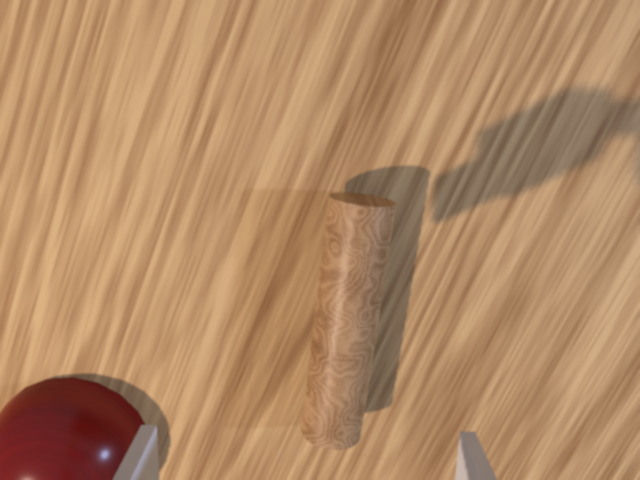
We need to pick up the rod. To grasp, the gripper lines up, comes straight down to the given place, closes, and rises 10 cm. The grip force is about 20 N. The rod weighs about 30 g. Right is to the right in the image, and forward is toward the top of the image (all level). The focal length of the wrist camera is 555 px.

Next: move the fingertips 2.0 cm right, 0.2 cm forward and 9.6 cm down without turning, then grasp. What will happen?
It's held firmly, and lifts cleanly.

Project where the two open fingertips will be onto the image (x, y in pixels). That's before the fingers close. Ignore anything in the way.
(272, 300) and (448, 304)
